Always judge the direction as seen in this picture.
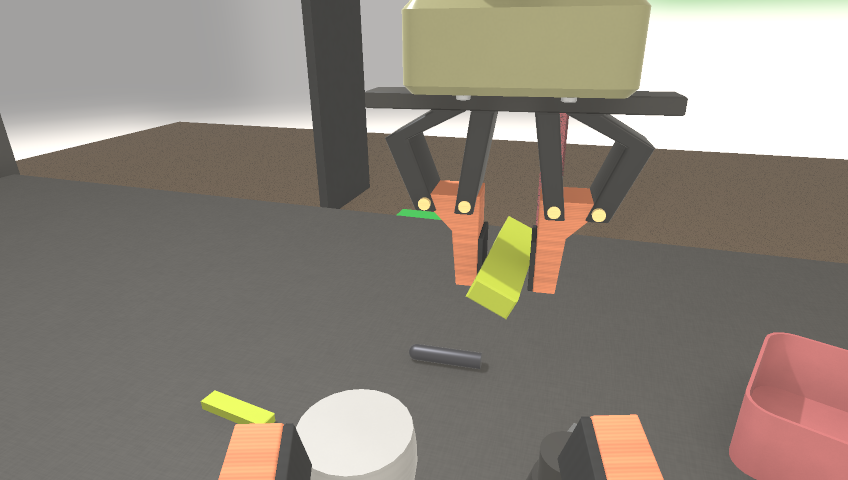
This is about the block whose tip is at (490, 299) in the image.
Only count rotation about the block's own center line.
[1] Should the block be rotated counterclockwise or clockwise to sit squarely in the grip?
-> Counterclockwise
